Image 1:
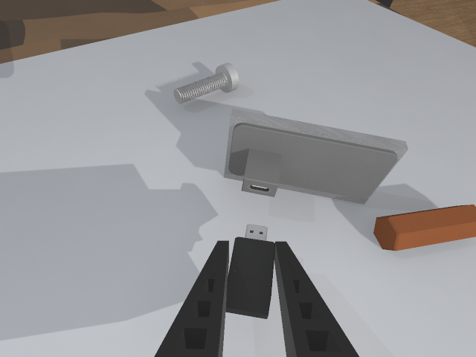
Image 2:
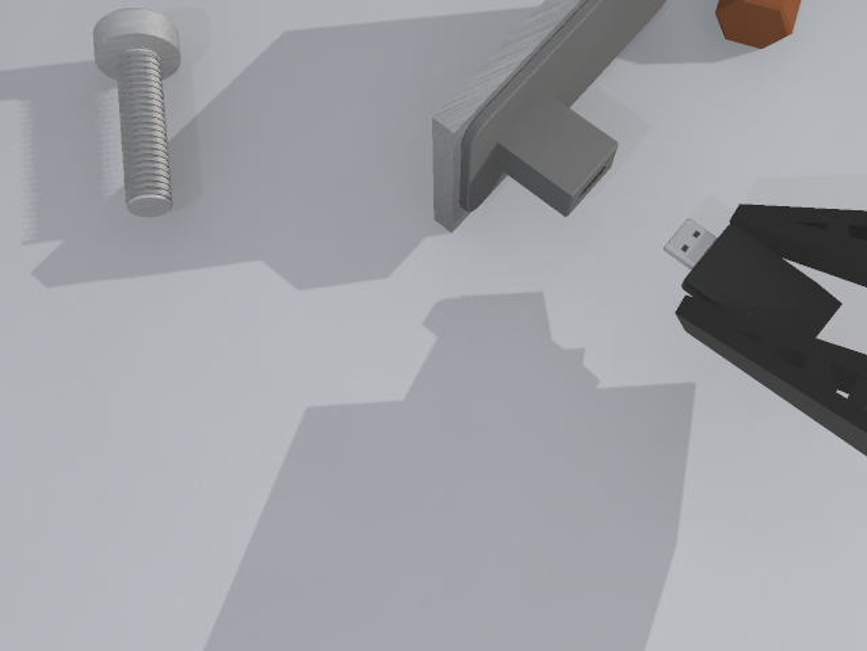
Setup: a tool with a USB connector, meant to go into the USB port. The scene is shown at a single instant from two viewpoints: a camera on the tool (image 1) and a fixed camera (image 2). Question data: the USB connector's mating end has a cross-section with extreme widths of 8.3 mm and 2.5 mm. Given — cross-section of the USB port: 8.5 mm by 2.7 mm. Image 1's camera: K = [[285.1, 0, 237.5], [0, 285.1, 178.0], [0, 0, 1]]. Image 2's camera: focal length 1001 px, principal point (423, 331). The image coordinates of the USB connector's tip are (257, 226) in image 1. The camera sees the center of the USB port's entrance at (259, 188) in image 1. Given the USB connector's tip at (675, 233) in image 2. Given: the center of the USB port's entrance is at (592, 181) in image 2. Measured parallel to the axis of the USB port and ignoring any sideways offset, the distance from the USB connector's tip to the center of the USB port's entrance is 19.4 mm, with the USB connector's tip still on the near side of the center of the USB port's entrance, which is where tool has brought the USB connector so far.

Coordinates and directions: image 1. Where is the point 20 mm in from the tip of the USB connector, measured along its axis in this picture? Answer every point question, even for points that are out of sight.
(250, 275)
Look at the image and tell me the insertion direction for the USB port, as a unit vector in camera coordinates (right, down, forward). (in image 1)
[0.16, -0.75, 0.64]
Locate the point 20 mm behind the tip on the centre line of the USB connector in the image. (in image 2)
(761, 295)
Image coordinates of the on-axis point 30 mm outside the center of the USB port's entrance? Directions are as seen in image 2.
(717, 270)
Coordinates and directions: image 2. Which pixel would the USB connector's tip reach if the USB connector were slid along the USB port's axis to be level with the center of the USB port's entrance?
(596, 176)
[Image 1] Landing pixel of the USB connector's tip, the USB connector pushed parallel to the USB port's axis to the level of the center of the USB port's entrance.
(262, 188)
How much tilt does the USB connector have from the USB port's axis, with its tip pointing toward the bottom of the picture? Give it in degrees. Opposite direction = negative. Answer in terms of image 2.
0
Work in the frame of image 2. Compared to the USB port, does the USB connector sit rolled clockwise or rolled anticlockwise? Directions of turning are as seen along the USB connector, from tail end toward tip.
anticlockwise
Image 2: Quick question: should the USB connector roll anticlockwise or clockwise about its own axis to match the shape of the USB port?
clockwise
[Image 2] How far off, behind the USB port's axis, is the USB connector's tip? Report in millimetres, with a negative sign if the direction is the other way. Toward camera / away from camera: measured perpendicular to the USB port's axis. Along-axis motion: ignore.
0
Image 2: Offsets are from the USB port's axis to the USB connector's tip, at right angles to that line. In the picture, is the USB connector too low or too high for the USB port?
It's too high in the picture.
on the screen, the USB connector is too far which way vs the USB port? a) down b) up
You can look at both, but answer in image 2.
b
